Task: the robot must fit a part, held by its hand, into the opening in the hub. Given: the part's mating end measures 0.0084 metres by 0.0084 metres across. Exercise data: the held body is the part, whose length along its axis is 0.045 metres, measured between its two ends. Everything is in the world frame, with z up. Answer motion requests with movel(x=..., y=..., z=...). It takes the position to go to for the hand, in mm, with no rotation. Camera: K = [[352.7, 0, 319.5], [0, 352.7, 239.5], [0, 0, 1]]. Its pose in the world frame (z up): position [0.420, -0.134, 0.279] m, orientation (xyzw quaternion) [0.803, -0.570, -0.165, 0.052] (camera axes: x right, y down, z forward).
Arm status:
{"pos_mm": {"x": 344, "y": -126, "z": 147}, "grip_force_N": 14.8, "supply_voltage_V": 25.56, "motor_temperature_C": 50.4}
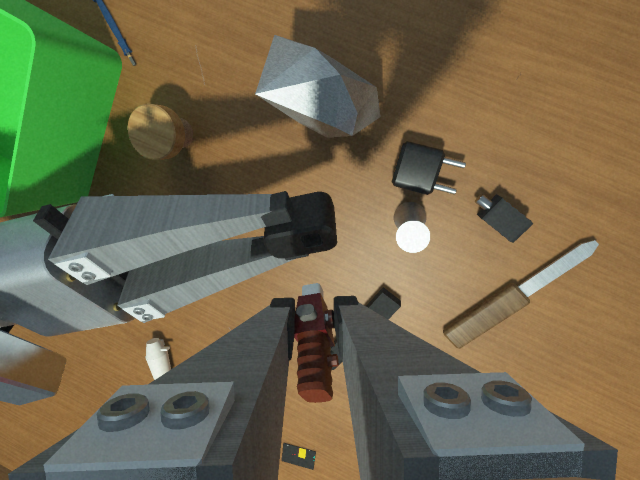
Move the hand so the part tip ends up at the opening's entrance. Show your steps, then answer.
Now at {"x": 344, "y": -126, "z": 147}
Move by {"x": 13, "y": 10, "z": -21}
x: 344 + 13 = 357
y: -126 + 10 = -116
z: 147 - 21 = 126
=> movel(x=357, y=-116, z=126)
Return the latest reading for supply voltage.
25.56 V
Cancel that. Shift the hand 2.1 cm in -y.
movel(x=344, y=-147, z=147)
